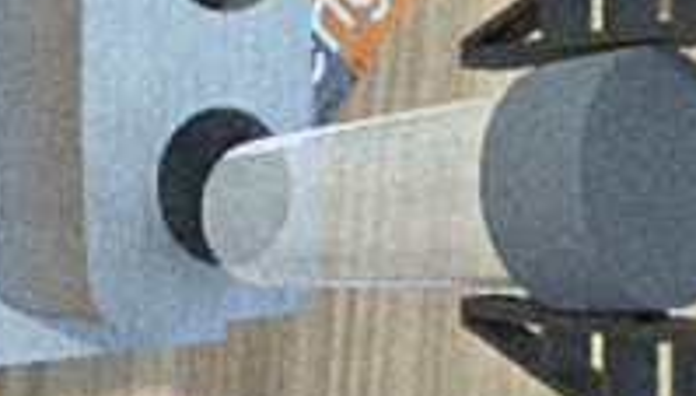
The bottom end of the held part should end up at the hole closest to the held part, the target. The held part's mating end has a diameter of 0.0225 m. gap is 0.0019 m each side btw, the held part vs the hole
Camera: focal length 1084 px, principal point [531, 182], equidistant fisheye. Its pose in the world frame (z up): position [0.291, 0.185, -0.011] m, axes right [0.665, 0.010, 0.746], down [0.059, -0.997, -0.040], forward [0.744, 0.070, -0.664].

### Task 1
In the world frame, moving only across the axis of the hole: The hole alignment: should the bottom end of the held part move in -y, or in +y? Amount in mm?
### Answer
+y, 4.4 mm
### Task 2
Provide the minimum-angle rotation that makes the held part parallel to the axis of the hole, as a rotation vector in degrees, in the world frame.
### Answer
[1, 4, 0]
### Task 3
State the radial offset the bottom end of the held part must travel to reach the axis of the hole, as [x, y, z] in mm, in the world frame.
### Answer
[-1.2, 4.4, 0.0]
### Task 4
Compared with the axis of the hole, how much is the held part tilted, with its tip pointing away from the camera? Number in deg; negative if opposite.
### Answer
3.8
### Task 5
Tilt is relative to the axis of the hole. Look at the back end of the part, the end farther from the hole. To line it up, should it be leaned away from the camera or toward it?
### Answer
Away
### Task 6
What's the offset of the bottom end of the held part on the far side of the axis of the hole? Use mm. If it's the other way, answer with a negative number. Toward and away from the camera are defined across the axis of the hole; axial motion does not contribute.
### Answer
0.8
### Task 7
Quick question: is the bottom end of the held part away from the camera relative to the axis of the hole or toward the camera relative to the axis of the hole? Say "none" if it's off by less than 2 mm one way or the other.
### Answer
none
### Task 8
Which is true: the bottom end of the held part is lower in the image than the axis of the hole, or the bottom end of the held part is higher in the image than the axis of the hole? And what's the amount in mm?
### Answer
lower, 4.5 mm
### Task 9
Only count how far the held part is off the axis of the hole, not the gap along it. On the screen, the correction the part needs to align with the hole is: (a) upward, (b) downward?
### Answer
(a) upward
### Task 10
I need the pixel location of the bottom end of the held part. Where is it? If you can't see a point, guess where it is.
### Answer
[262, 213]
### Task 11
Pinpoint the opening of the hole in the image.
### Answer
[226, 186]
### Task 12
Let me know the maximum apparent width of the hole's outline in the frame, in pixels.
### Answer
161 px
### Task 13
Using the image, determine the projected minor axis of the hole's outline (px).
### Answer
134 px
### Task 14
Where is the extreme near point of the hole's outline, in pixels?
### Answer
[156, 189]
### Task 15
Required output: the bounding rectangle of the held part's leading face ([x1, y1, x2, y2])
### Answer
[205, 149, 316, 277]
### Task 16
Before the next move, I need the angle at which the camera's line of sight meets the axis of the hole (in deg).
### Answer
32.3°
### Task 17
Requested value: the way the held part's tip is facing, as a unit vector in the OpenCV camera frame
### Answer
[-0.70, 0.07, 0.71]
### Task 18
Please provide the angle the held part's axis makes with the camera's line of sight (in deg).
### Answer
30.3°
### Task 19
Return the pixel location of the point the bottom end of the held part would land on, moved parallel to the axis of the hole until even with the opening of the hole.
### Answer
[232, 214]
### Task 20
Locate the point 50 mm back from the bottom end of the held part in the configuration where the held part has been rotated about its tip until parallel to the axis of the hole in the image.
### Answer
[492, 205]
